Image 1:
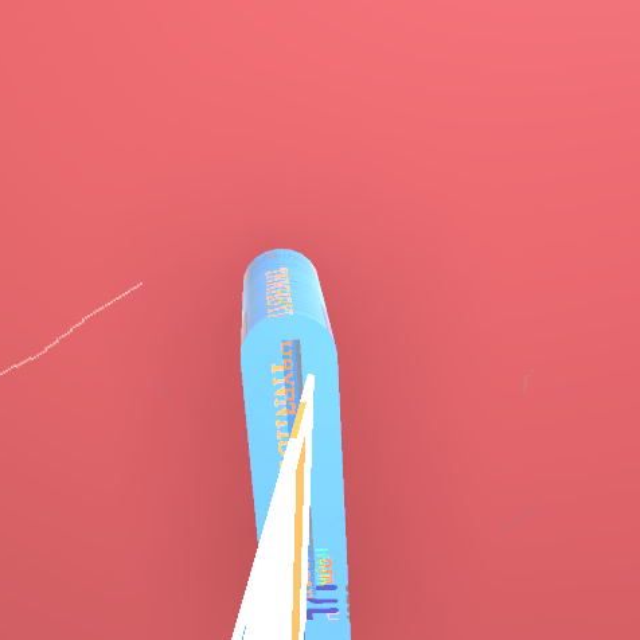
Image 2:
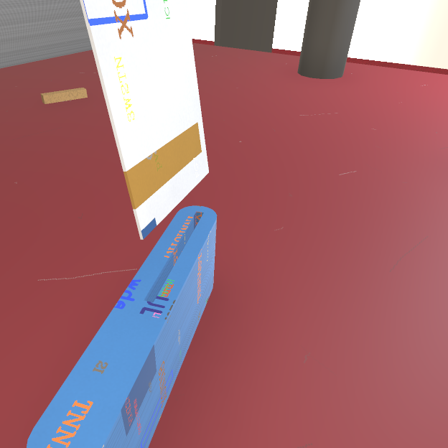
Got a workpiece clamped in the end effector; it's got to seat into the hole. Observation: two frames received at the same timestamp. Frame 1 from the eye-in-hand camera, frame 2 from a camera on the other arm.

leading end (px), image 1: (306, 528)
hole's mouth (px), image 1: (300, 477)
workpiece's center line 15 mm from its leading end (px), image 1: (293, 591)
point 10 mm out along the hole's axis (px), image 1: (303, 512)
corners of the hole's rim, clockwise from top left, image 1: (281, 340), (299, 339), (316, 597), (300, 598)
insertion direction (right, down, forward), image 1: [0.10, -0.34, 0.94]
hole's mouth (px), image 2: (178, 250)
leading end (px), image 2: (180, 201)
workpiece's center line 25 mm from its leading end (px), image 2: (166, 124)
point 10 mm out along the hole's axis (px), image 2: (177, 226)
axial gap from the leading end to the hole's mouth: 18 mm
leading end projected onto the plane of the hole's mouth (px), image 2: (180, 245)
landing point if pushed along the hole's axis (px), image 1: (299, 463)
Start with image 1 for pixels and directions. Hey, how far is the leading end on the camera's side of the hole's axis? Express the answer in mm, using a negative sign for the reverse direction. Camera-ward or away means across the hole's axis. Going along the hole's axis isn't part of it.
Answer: 3
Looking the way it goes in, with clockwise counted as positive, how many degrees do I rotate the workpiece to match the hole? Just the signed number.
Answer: -5
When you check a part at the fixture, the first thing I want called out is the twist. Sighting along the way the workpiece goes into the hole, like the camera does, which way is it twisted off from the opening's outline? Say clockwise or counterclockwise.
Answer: clockwise
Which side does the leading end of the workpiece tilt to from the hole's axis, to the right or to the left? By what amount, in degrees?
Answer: 10° right
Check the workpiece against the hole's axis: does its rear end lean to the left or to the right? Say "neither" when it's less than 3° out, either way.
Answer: left
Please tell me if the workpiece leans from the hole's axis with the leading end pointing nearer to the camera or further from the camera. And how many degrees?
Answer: 4° further
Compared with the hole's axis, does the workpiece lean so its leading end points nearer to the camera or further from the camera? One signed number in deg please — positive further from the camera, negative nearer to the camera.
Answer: 4
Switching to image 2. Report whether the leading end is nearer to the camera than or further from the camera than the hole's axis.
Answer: further
